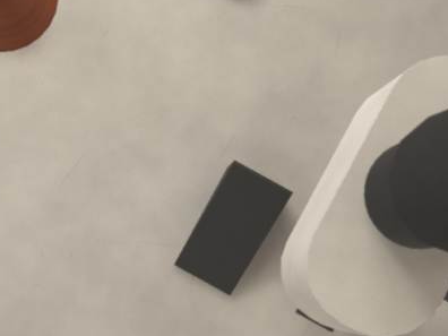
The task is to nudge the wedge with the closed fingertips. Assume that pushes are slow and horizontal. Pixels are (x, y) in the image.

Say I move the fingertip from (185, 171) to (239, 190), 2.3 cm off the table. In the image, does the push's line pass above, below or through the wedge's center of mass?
Above it

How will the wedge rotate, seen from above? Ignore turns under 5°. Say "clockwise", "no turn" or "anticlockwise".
clockwise
